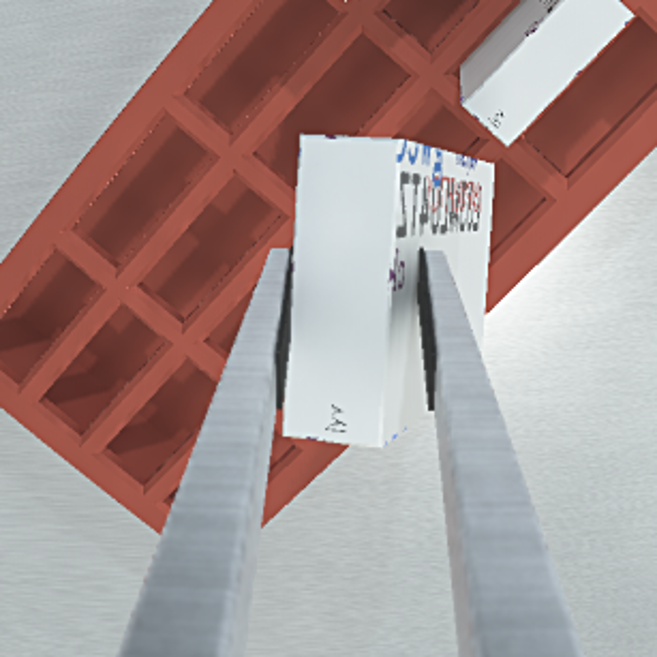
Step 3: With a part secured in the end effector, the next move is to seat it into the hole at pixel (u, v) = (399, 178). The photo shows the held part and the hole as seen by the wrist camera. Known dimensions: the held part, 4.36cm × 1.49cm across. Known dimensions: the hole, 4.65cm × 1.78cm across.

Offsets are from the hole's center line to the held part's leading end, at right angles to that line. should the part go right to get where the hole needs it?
no
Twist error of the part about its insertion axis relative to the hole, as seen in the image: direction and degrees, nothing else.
counterclockwise 41°
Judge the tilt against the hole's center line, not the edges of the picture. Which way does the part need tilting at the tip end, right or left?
Left
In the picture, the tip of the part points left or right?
right
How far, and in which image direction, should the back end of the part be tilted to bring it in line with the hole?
13° to the right
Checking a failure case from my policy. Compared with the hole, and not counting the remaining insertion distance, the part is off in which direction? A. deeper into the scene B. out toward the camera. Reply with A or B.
B
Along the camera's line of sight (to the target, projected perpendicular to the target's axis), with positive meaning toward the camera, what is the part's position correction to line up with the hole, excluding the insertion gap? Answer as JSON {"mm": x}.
{"mm": -3.3}
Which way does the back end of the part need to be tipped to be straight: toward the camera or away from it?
The back end needs to be tipped away from the camera.
